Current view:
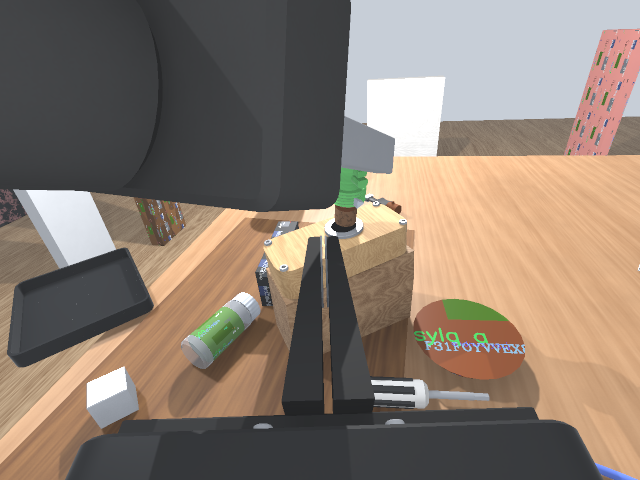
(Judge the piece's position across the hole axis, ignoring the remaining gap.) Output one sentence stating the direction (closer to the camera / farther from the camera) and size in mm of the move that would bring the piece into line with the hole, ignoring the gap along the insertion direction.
Move it 3.1 mm closer to the camera.

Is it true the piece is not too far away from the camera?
No

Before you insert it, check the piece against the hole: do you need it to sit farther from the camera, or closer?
Closer

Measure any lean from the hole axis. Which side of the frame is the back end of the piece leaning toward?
Right

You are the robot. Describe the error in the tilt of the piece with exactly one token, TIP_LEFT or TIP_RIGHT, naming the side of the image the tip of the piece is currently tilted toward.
TIP_LEFT

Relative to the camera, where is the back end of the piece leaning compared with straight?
Toward the camera

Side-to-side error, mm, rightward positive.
1.7 mm
